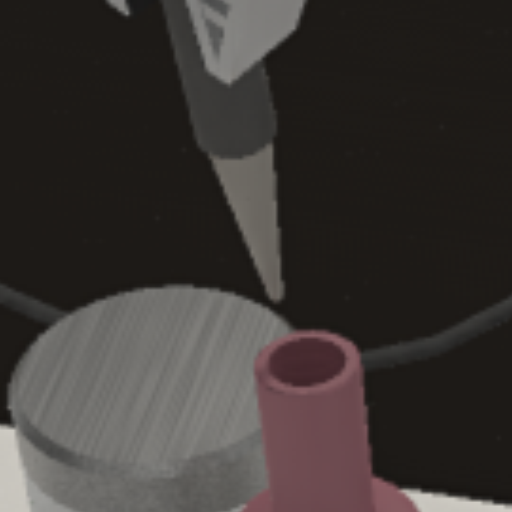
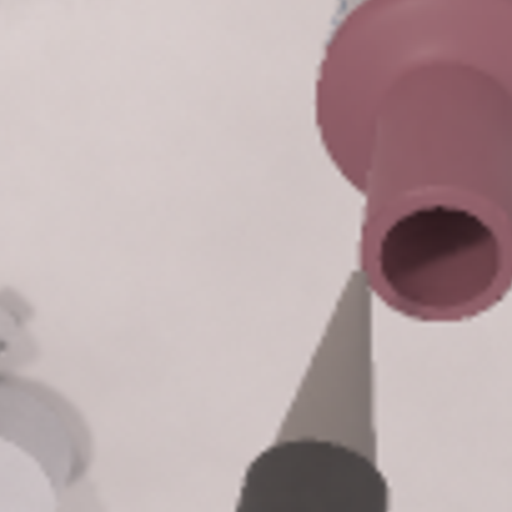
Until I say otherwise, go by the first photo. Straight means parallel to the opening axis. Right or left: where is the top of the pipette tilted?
left
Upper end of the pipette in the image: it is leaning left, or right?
left
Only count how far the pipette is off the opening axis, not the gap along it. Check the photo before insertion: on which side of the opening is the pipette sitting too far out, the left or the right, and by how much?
The left, 2.9 mm
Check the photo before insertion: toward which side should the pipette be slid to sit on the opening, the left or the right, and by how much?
The right, 2.9 mm
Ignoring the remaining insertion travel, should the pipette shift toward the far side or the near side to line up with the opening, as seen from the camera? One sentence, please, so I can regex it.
It should shift toward the near side.
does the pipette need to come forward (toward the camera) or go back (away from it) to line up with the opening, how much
forward, 5.8 mm
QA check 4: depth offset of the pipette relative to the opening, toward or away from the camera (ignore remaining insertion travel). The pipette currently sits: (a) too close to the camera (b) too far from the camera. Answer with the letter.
b
